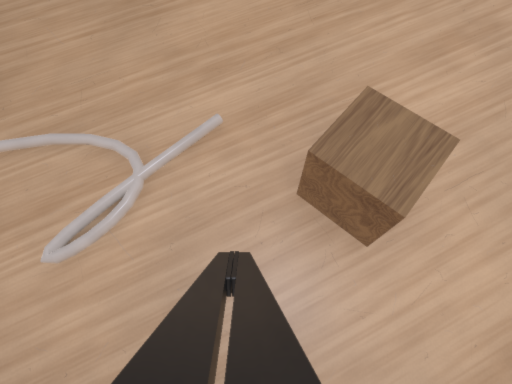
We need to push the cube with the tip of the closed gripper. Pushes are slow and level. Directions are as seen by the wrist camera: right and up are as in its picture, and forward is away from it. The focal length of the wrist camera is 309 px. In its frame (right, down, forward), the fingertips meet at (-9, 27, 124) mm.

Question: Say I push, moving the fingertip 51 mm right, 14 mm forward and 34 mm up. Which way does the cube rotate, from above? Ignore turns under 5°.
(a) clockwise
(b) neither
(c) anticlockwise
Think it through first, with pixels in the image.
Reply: The push goes from (234, 259) to (350, 177).
In the image, it goes mostly right.
The center of mass is at (367, 170). Projected to the push's height, it's at (373, 161).
The push's line passes through the center of mass.
Pushing right, through the center of mass, slides it with almost no turn.
Answer: b
